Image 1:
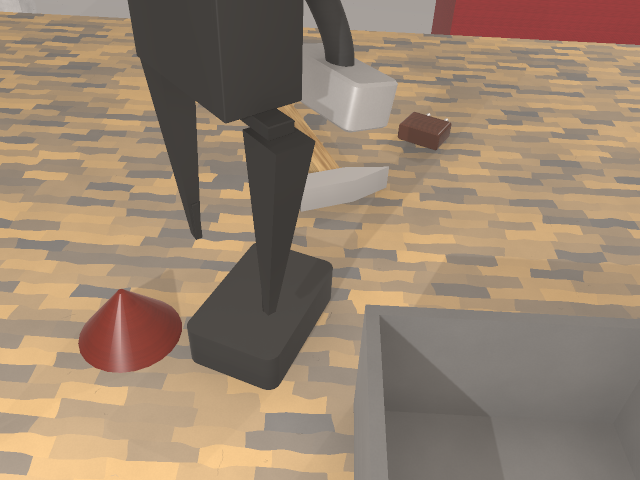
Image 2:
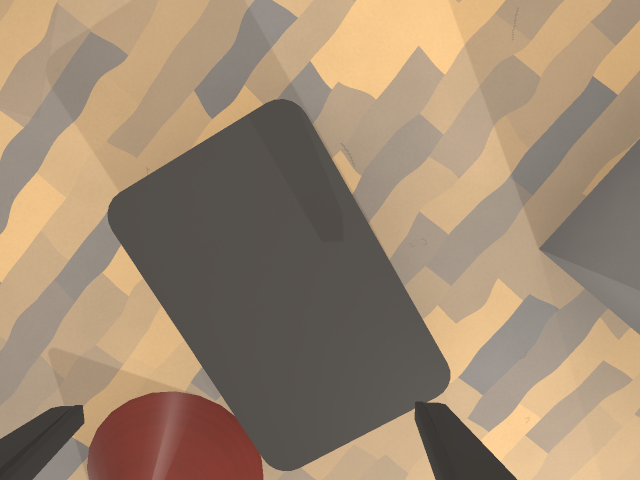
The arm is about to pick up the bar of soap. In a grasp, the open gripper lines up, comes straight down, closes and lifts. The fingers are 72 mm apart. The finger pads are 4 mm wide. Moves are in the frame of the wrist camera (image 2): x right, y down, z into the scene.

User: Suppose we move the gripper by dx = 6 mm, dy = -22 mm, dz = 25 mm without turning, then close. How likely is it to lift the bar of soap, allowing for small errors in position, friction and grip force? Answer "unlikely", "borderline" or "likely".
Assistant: likely
